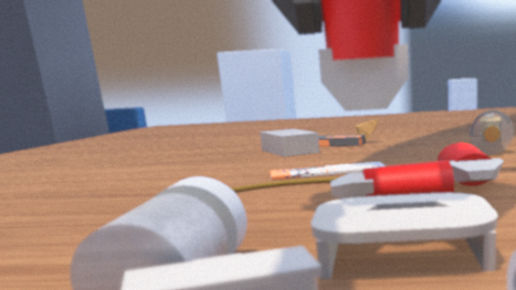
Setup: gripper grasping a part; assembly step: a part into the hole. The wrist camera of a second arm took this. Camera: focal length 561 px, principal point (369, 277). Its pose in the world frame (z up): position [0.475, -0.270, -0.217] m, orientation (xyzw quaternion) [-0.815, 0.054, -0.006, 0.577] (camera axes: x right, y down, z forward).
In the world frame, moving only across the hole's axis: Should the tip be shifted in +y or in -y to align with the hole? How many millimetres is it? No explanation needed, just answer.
-y, 2.5 mm
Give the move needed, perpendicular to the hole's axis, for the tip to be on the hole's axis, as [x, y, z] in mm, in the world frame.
[10.6, -2.5, 0.0]
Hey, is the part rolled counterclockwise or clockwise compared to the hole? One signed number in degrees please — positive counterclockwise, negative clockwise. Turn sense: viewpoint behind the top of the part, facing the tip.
2
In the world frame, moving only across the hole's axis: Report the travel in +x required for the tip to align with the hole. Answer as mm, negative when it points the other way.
10.6
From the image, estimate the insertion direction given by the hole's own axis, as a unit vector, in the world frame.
[0.00, 0.00, -1.00]
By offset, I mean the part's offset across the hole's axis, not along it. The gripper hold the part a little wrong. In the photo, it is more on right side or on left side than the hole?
Left side
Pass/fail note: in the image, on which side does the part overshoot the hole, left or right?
Left
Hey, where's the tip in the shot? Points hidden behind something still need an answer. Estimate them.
(366, 109)
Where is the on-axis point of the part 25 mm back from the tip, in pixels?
(360, 13)
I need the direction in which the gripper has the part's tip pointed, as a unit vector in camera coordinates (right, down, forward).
[0.05, 0.94, 0.33]
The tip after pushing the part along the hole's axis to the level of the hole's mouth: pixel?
(371, 206)
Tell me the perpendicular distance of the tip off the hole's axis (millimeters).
10.9 mm
